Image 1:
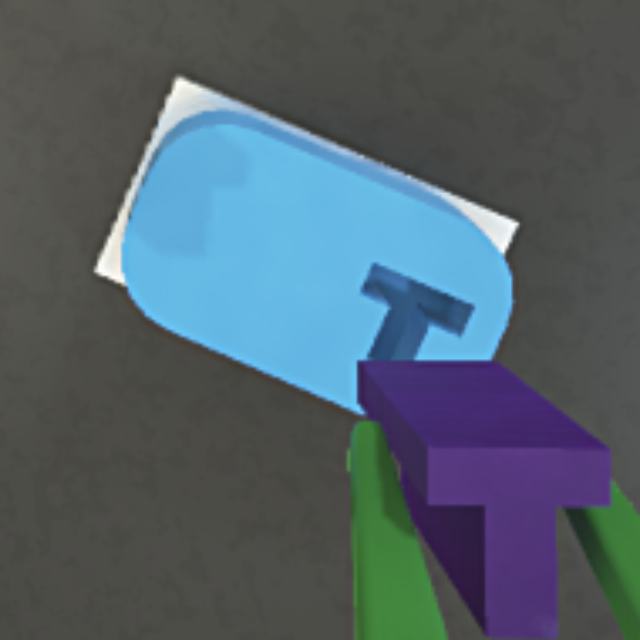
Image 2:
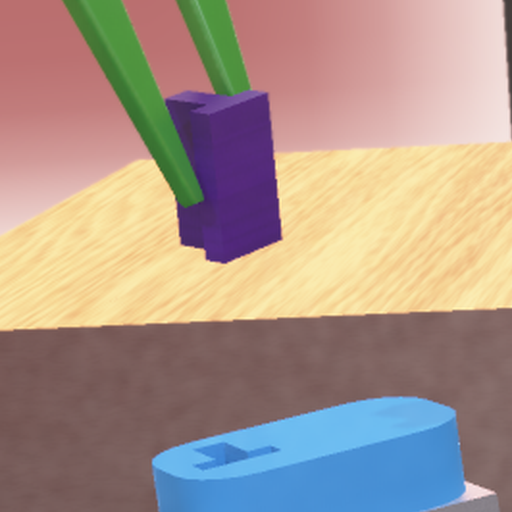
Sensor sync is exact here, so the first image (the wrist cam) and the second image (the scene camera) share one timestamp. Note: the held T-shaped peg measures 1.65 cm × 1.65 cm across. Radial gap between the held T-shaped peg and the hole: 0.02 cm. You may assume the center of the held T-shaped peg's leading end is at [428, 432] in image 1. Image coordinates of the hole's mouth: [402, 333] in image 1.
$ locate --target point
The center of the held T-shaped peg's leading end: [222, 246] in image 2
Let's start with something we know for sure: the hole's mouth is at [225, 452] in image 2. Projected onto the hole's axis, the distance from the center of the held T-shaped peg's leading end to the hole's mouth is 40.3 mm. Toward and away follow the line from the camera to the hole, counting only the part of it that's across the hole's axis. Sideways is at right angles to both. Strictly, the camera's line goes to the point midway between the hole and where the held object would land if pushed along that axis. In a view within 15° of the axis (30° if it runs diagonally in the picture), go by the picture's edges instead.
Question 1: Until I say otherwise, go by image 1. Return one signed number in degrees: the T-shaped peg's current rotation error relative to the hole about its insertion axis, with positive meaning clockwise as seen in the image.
-23

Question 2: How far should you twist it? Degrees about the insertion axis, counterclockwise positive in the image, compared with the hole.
-23

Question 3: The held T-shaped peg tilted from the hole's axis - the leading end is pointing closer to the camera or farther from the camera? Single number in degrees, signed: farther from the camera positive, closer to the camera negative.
4

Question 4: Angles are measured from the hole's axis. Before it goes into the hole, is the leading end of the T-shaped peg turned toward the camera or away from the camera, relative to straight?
away

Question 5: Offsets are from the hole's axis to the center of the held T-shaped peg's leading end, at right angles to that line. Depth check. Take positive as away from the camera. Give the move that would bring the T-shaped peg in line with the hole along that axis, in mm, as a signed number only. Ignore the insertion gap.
+5

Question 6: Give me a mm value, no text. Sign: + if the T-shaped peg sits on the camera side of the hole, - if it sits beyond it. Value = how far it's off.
5

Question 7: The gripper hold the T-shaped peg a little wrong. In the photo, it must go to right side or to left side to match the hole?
Right side

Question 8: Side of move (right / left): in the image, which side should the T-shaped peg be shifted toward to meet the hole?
Right
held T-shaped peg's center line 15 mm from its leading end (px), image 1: [469, 481]
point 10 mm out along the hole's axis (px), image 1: [415, 357]
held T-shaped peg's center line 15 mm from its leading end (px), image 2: [214, 171]
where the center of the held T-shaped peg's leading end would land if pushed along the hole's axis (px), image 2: [252, 446]
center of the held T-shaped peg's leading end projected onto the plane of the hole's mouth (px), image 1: [369, 314]
